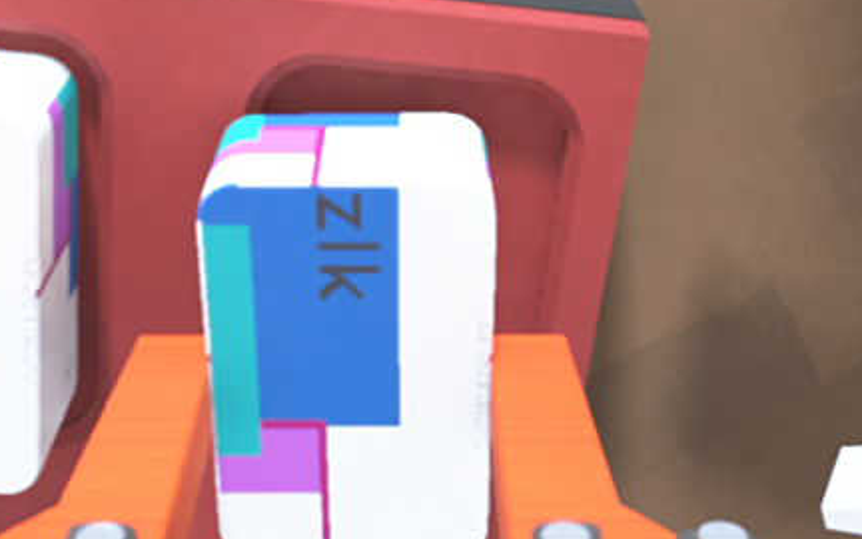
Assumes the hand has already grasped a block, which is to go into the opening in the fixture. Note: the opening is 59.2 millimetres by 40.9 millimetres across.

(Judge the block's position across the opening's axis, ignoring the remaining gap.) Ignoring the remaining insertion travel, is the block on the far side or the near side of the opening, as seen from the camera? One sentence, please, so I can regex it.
It is on the far side.
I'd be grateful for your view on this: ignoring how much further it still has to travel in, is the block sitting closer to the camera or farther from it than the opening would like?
farther
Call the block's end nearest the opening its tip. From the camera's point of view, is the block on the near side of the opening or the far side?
The far side.
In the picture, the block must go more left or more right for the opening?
More right
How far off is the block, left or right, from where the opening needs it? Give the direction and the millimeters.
5.4 mm left
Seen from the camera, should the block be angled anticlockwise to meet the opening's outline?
No
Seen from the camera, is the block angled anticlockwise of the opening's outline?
Yes
